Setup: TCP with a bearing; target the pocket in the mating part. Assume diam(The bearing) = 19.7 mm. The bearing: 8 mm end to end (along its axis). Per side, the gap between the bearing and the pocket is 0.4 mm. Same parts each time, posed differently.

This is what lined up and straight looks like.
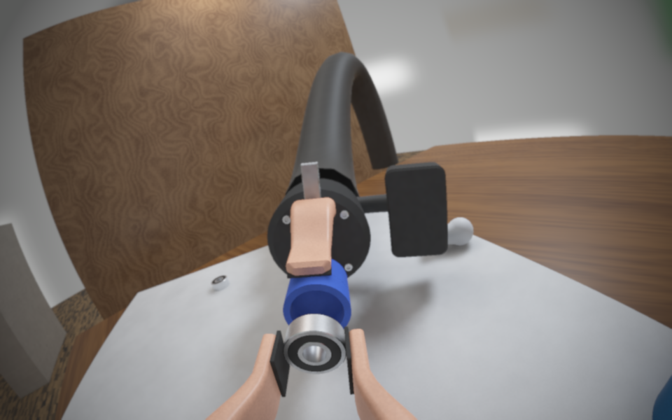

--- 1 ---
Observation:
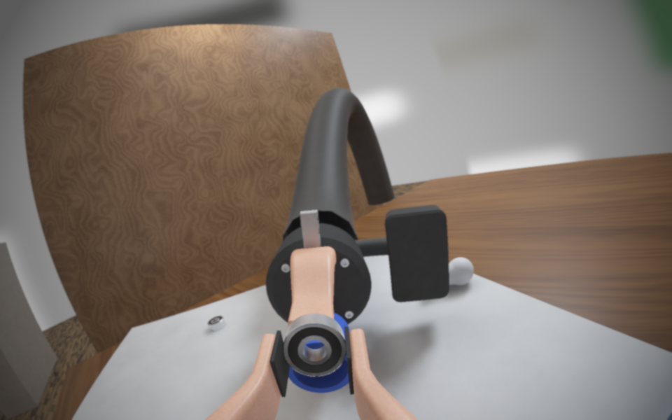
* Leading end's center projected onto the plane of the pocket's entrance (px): (314, 336)

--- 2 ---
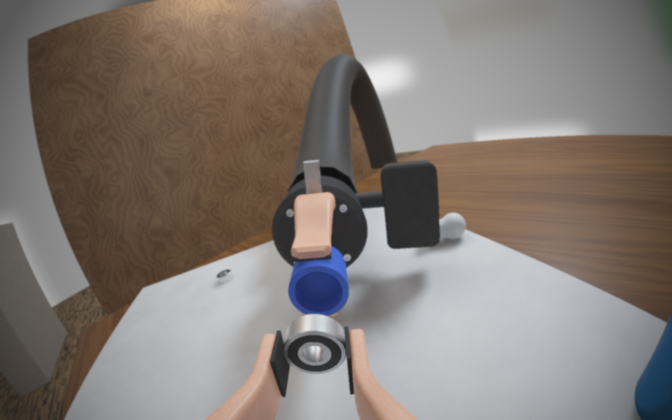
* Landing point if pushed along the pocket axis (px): (318, 292)

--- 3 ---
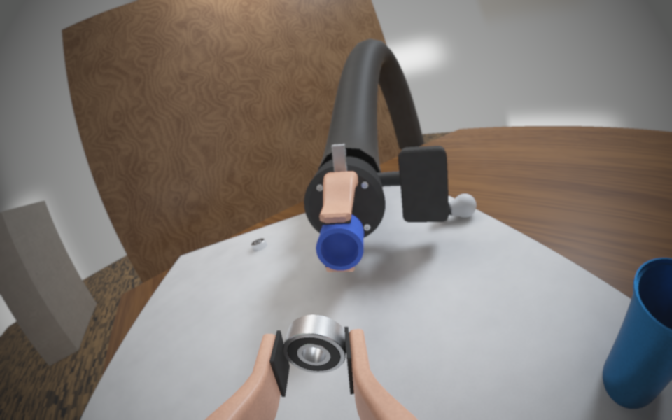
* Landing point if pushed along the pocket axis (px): (335, 247)

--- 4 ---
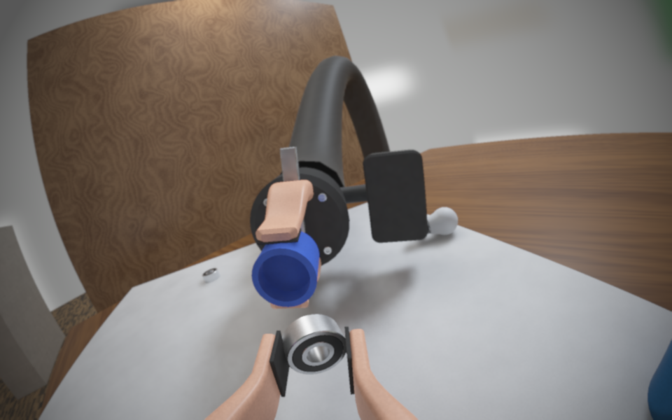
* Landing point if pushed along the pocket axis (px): (314, 303)
